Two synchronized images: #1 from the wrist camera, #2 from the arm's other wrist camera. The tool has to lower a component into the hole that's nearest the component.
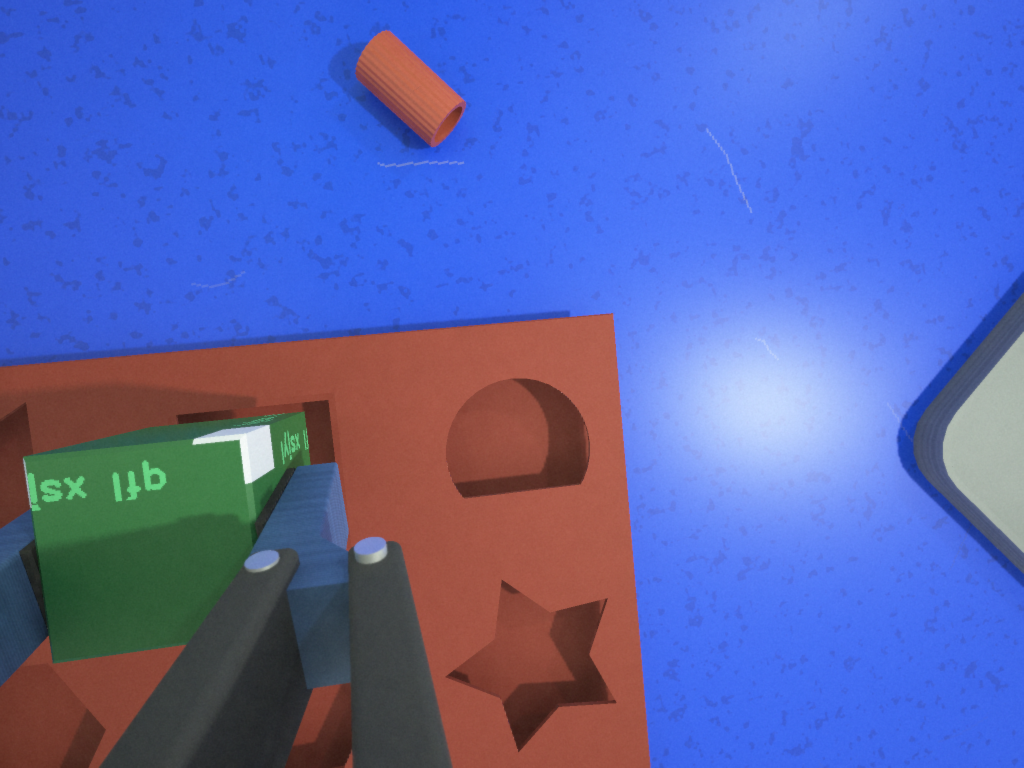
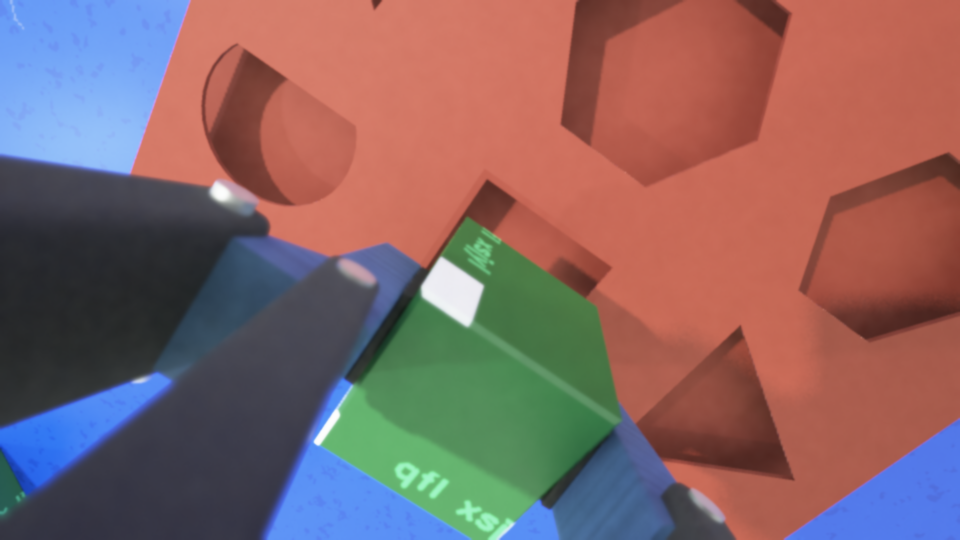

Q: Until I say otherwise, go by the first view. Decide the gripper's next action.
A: It's lined up and straight, so guide it straight in.
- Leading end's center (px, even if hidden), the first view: (238, 491)
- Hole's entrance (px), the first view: (261, 480)
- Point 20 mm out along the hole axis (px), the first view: (233, 497)
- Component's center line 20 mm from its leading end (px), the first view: (202, 514)
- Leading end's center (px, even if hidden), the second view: (488, 317)
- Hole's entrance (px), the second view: (505, 282)
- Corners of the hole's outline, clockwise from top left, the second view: (486, 179), (613, 268), (522, 372), (407, 295)
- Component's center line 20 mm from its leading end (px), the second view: (476, 362)
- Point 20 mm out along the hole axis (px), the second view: (499, 314)
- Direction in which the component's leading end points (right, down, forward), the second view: [0.13, -0.35, 0.93]
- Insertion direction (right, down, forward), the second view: [0.13, -0.35, 0.93]
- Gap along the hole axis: 21.0 mm
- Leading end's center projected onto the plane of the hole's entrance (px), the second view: (497, 283)
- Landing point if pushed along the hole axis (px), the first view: (266, 473)
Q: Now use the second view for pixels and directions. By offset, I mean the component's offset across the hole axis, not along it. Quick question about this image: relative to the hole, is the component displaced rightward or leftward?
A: It's displaced leftward.
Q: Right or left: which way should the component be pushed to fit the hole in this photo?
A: It should be pushed to the right.
